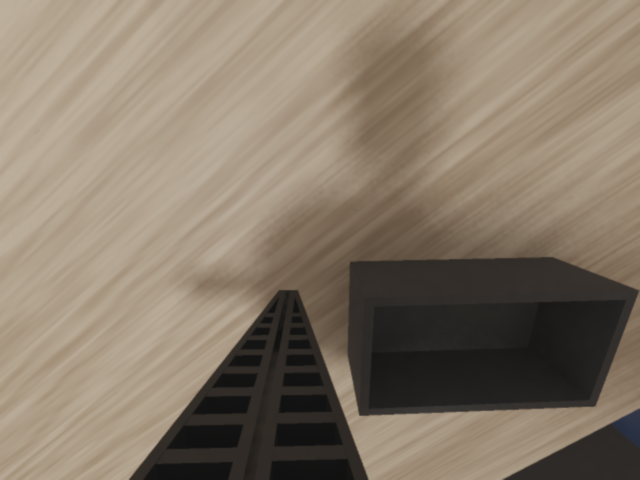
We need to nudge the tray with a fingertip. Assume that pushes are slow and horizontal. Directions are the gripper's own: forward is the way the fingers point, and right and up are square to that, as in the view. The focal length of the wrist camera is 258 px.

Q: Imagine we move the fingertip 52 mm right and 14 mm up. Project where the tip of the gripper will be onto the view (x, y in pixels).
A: (400, 275)

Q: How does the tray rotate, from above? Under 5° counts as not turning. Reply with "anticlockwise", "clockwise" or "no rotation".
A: clockwise

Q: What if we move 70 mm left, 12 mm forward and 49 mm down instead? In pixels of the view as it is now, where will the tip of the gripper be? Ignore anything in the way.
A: (166, 368)
